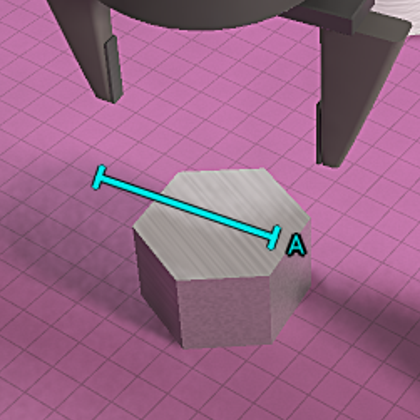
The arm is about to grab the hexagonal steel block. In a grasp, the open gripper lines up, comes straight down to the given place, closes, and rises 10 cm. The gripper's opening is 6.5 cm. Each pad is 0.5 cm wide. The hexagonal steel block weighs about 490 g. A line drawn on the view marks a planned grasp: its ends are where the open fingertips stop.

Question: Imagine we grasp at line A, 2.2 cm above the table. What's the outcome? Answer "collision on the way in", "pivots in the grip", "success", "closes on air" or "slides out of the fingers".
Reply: collision on the way in
